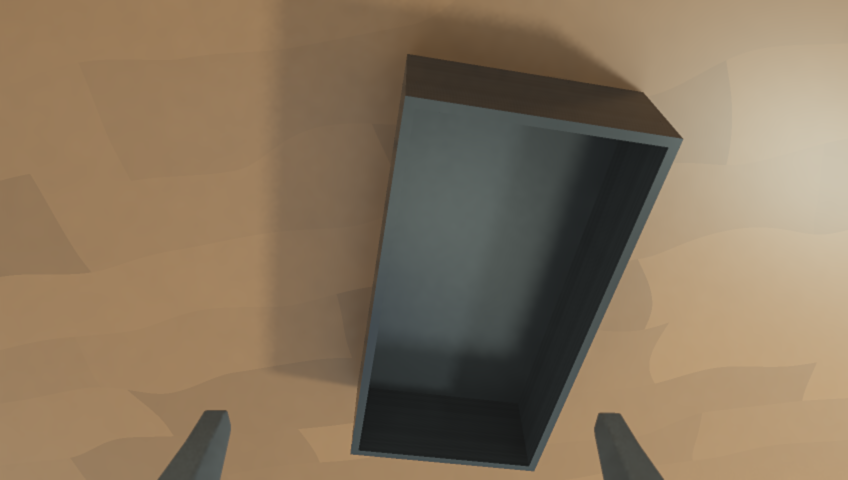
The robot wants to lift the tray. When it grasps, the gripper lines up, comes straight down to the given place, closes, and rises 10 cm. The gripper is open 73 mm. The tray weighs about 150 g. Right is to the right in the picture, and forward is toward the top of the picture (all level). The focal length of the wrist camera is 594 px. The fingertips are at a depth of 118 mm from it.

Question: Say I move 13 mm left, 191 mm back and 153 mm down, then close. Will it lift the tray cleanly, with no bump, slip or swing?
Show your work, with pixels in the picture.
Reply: Open fingertips: (334, 418) and (457, 419)
Their height above the table: 14 mm
Way in: a finger hits the tray at (466, 464).
Answer: No.

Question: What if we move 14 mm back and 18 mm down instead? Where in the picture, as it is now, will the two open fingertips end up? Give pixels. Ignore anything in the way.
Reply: (260, 394) and (567, 396)

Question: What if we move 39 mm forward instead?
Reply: (184, 261) and (635, 266)

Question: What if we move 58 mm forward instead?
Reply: (152, 150) and (662, 158)

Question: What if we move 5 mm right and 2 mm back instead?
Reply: (255, 425) and (618, 427)

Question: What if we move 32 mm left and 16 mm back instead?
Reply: (94, 469) and (436, 470)
